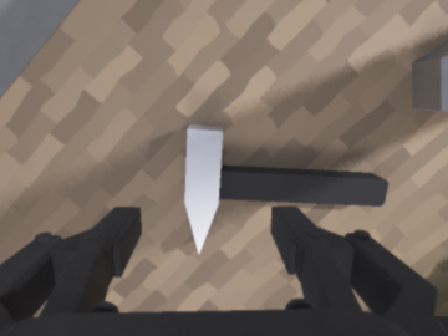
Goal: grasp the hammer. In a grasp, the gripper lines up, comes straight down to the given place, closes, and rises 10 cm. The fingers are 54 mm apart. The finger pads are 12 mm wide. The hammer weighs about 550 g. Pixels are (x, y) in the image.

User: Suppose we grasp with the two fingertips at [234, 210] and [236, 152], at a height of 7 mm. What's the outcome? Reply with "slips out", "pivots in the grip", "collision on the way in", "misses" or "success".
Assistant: success
